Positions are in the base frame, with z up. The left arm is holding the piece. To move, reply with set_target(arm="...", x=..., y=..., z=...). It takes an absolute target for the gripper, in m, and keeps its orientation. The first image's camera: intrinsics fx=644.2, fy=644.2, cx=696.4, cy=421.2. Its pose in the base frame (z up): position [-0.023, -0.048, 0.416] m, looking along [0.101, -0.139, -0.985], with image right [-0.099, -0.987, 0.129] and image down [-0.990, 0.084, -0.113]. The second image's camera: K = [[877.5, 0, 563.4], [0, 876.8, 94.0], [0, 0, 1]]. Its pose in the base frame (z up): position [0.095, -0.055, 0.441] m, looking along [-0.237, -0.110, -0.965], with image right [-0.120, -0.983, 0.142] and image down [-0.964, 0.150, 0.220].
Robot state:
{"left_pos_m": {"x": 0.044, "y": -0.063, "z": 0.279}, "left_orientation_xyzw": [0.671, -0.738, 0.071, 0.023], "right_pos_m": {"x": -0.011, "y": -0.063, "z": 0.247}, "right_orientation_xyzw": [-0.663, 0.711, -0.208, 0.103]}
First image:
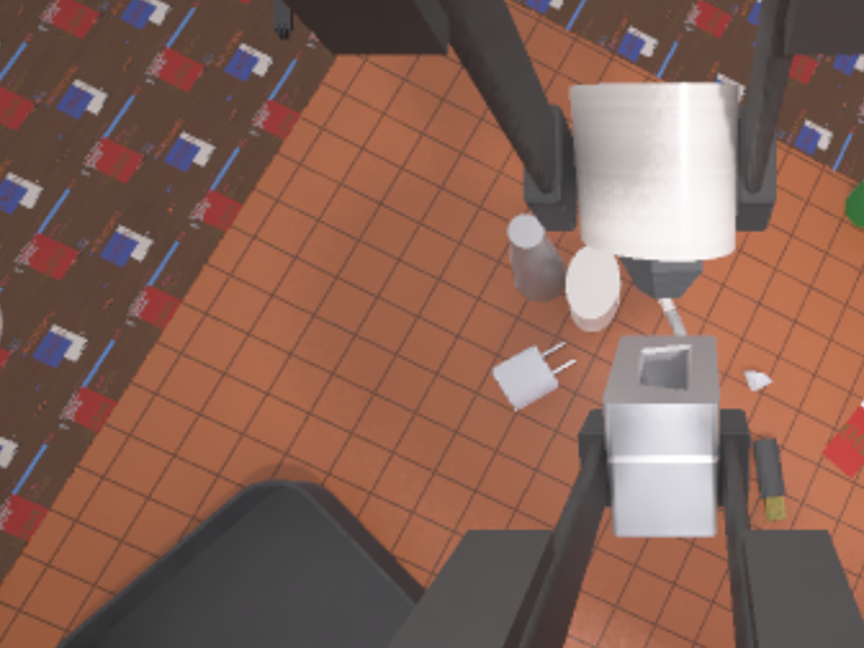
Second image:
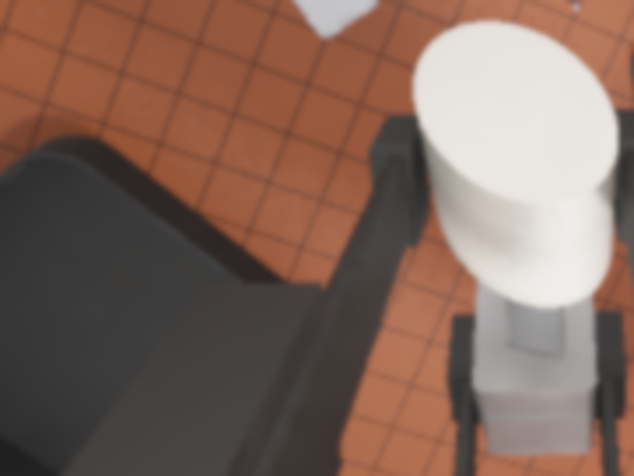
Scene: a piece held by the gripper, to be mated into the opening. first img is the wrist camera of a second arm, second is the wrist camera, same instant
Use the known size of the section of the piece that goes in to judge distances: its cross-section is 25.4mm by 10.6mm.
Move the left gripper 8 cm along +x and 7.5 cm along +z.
set_target(arm="left", x=0.124, y=-0.063, z=0.354)
